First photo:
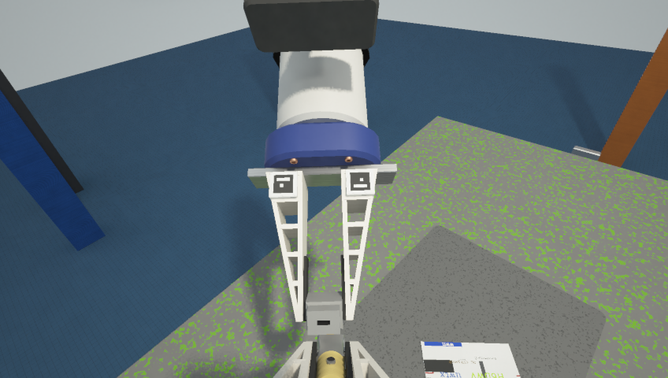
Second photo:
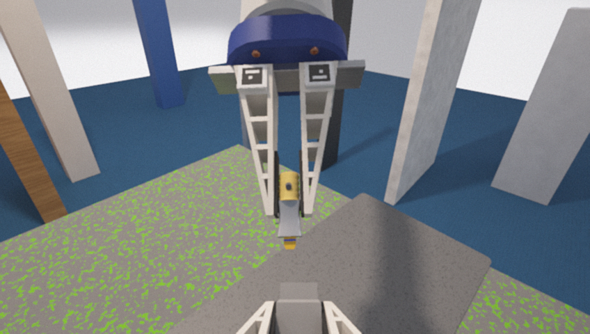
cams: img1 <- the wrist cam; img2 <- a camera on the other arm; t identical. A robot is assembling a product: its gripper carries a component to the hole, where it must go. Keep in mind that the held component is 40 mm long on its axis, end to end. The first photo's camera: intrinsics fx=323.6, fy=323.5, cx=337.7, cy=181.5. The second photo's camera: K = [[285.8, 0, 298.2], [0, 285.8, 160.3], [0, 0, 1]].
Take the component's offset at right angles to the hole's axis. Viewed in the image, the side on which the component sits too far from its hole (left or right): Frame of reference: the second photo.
Left
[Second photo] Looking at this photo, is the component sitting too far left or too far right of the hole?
It's sitting too far left.
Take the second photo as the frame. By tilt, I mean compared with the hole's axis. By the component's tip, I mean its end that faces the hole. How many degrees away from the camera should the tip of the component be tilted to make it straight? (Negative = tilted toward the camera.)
-2°
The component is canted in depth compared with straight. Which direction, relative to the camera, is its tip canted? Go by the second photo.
Away from the camera
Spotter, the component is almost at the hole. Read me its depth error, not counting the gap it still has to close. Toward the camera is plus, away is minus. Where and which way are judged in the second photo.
+1.1 mm
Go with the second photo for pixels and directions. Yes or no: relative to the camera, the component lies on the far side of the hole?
No
